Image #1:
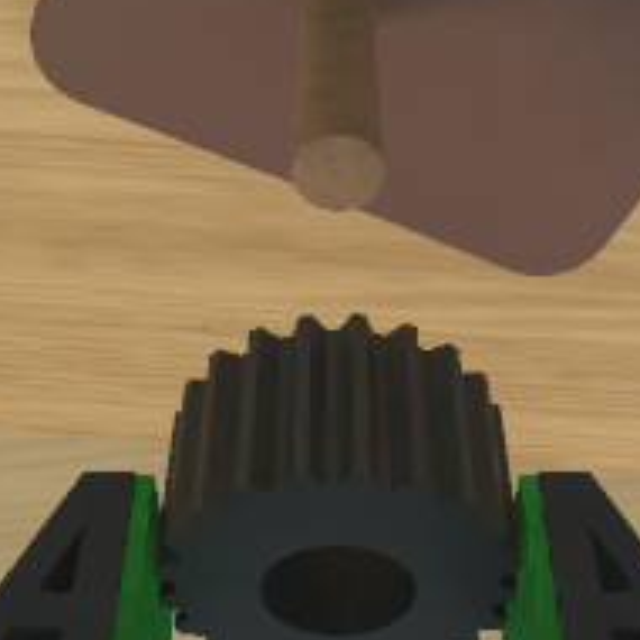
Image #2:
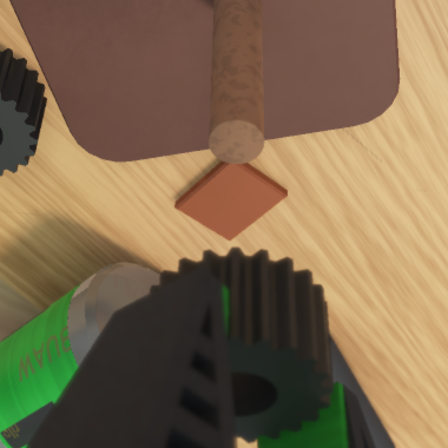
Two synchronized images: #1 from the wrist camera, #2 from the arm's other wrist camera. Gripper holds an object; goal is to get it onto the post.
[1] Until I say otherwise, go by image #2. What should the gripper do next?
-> It's lined up and straight, so slide it straight on.
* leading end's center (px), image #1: [338, 438]
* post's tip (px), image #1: [338, 174]
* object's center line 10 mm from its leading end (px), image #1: [338, 540]
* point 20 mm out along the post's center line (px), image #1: [338, 301]
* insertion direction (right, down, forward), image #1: [0.00, -0.69, 0.72]
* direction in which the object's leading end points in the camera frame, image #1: [0.00, -0.69, 0.73]
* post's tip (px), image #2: [236, 142]
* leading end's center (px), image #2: [237, 308]
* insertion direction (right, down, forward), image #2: [0.00, -0.80, 0.60]
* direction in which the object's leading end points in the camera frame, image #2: [0.00, -0.80, 0.60]
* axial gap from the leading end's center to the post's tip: 36 mm
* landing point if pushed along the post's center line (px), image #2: [238, 141]
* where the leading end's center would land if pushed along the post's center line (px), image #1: [338, 177]
